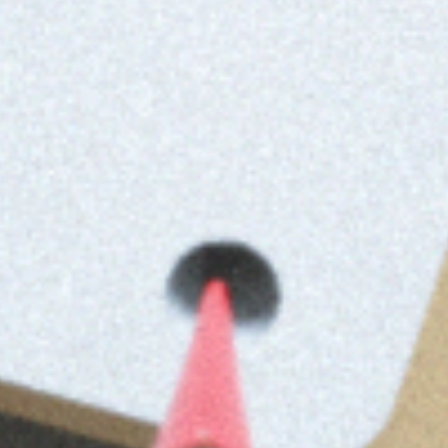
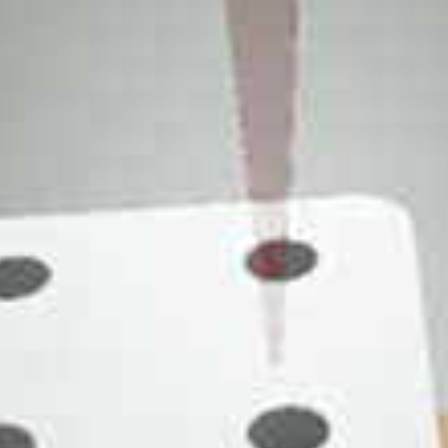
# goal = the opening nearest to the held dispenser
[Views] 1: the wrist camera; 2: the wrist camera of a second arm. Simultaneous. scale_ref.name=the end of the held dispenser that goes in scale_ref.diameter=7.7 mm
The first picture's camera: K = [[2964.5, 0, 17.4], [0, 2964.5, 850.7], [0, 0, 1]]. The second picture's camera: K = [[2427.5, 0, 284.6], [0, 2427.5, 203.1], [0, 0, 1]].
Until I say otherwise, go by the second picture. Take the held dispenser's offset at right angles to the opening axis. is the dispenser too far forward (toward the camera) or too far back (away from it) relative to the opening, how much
too far back, 2.6 mm
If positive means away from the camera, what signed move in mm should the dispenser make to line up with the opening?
-2.6 mm
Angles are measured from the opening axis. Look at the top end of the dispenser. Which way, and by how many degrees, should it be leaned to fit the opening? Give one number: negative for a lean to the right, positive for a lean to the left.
+2°
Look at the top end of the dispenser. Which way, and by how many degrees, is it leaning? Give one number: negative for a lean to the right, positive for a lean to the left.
-2°
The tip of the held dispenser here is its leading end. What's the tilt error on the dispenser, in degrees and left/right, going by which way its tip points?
2° left
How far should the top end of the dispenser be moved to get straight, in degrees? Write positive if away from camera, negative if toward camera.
-3°
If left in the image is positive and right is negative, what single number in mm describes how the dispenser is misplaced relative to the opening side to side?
+0.8 mm
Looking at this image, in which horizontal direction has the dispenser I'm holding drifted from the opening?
To the left.
